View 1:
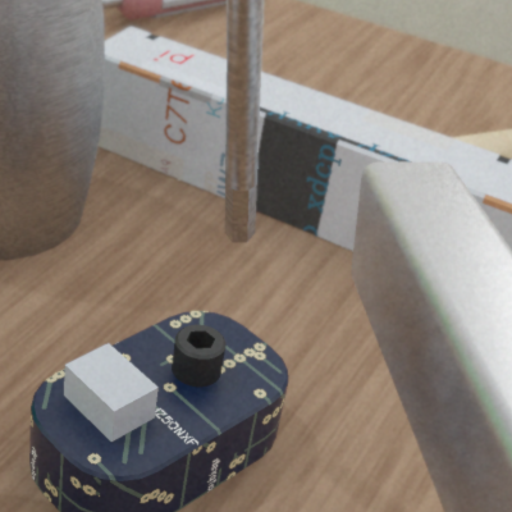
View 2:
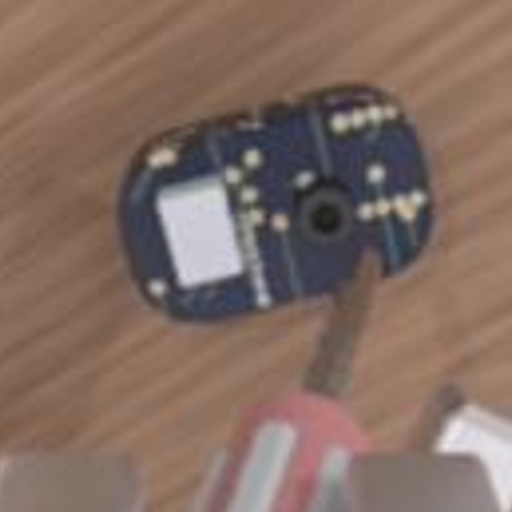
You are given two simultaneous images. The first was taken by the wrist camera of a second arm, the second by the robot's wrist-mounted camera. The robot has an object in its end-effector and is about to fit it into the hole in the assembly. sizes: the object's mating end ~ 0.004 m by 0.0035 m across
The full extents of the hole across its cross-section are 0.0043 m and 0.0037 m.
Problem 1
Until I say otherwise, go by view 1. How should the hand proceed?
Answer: Tilt the object's rear end 6° right and 12° away from the camera, pivoting on its tip. Twist it 15° counterclockwise, as seen from its rear end. Move the object 3.0 mm left and 1.9 mm toward the camera. Then guide it straight in.
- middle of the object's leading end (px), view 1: (239, 234)
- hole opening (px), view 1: (200, 339)
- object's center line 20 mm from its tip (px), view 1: (242, 119)
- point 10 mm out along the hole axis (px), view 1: (209, 285)
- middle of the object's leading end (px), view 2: (366, 262)
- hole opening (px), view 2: (326, 218)
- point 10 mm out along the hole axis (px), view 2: (330, 241)
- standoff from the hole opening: 17.9 mm
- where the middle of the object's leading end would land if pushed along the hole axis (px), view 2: (355, 220)
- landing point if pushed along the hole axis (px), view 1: (223, 334)

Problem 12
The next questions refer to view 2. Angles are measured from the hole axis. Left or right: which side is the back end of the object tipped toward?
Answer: Left

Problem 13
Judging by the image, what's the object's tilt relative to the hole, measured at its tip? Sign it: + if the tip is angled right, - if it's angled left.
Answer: 13°
